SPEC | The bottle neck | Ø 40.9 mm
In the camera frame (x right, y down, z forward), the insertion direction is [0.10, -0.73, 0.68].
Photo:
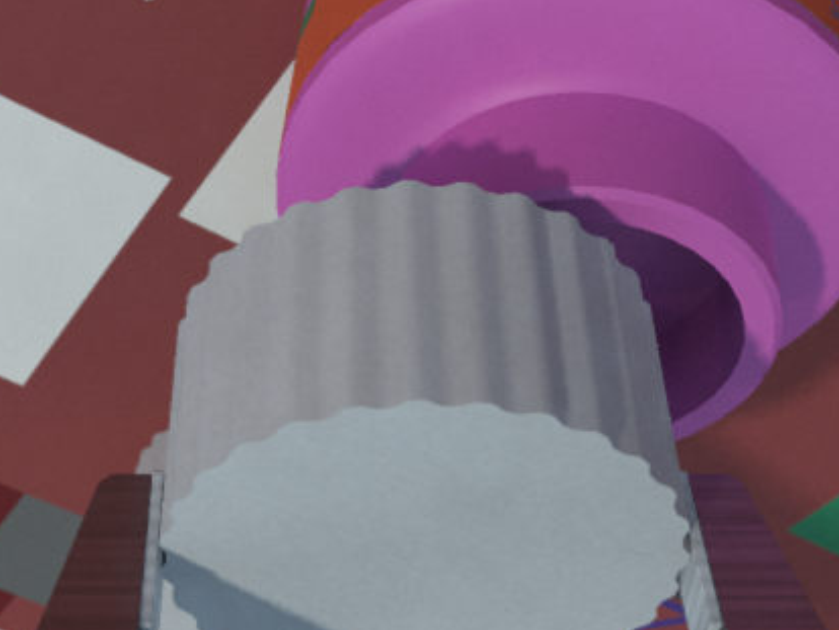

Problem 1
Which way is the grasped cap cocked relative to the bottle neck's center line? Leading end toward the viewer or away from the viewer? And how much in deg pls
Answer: toward, 1°
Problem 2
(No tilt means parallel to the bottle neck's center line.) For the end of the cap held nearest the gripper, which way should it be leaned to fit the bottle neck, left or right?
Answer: left
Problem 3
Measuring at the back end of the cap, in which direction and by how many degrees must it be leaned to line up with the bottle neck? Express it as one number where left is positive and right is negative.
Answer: +5°
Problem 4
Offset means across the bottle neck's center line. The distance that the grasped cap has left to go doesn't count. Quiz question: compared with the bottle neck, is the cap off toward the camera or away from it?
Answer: Toward it
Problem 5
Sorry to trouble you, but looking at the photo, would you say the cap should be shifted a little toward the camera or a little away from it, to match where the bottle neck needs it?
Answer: away
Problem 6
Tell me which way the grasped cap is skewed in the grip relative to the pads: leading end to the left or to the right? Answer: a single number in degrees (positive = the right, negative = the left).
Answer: +1
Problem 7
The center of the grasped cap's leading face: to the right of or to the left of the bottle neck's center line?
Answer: left
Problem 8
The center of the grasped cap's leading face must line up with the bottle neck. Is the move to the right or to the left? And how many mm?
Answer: right, 16.0 mm
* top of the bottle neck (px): (575, 339)
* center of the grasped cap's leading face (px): (413, 352)
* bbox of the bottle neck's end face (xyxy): [383, 198, 773, 458]
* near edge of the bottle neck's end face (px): (587, 198)
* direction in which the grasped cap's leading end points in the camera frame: [0.02, -0.74, 0.67]
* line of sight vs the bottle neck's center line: 48°
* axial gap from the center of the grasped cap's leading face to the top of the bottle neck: 6.5 mm
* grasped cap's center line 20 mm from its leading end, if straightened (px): (400, 518)
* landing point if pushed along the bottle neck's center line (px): (417, 304)
